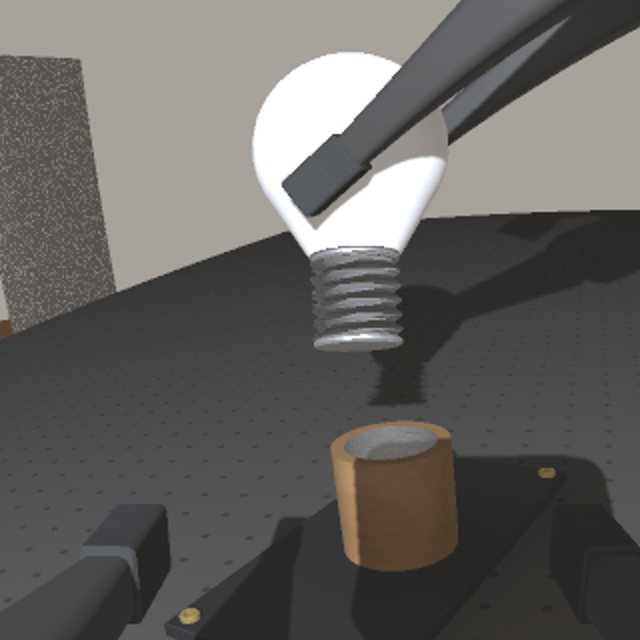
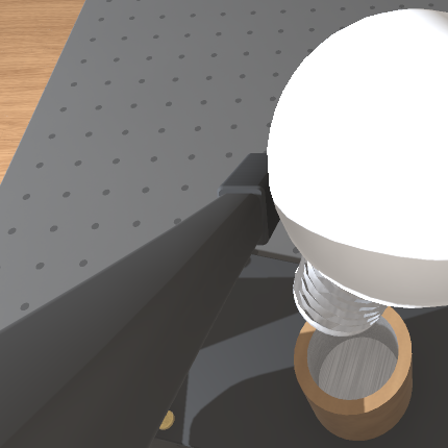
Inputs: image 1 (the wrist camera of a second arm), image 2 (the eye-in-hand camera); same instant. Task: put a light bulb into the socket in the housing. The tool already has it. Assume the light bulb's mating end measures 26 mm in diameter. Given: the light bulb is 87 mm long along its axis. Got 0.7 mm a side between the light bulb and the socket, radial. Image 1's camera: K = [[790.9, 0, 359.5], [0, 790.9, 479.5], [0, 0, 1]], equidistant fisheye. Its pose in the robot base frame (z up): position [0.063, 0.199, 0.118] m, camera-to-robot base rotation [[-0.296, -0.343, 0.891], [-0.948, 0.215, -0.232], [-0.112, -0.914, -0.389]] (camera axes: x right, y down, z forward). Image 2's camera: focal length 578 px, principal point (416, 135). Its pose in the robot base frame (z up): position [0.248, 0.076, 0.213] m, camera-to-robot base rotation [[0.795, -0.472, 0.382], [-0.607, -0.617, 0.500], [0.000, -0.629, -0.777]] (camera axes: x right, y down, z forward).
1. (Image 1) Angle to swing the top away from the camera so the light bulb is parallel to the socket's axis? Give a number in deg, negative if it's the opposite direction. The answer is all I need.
-20
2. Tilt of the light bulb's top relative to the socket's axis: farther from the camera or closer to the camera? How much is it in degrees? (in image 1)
20° farther
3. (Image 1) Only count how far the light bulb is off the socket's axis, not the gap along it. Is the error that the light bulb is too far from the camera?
Yes
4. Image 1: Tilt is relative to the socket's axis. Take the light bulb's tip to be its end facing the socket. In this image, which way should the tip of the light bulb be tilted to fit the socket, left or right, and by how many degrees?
Right, 4 degrees
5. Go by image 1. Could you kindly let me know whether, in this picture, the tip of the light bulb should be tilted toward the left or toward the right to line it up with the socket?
The tip should be tilted toward the right.
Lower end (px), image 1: (358, 346)
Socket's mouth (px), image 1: (390, 441)
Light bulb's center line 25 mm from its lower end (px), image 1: (354, 259)
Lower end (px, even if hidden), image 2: (339, 291)
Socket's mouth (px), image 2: (353, 351)
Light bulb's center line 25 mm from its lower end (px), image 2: (366, 244)
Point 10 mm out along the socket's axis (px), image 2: (350, 339)
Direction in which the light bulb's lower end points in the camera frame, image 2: [-0.35, 0.63, 0.69]
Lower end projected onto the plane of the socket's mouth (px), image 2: (349, 331)
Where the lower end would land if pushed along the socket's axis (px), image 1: (369, 443)
